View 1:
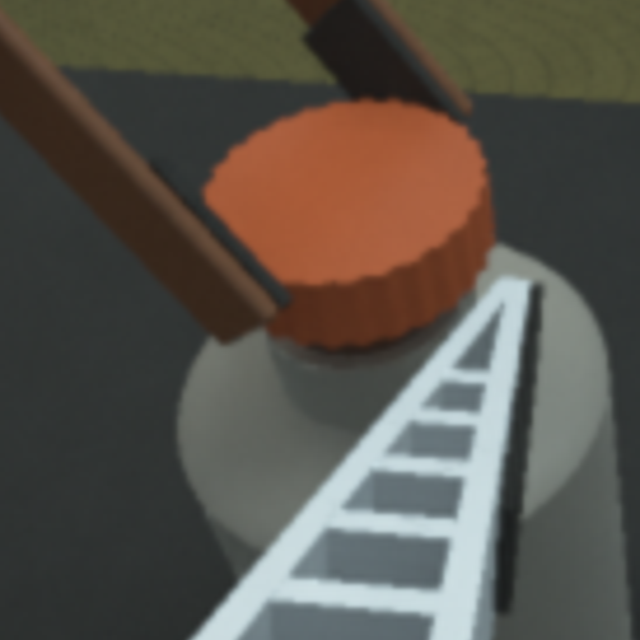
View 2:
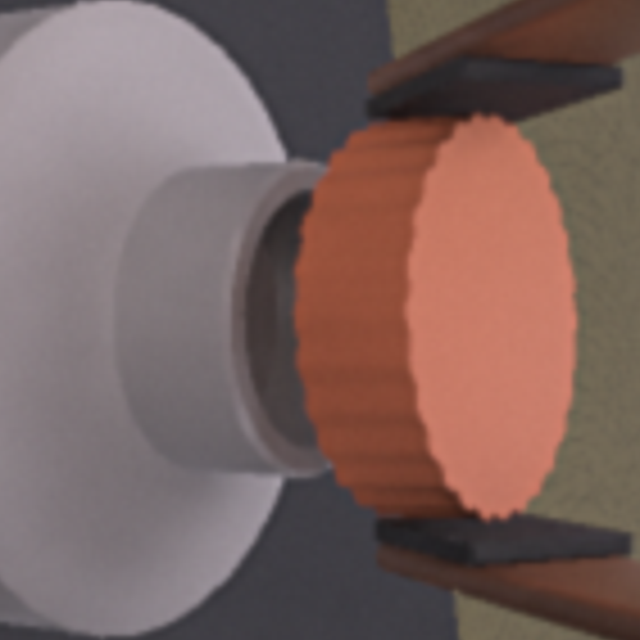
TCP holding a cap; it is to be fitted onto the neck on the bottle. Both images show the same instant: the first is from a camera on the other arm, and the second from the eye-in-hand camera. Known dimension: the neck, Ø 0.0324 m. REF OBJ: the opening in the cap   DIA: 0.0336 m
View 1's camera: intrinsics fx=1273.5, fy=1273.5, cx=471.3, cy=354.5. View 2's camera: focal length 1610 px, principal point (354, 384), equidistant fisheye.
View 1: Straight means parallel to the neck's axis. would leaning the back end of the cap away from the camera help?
no
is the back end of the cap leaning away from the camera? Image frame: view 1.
yes
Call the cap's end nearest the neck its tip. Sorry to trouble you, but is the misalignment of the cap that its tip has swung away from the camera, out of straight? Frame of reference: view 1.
No
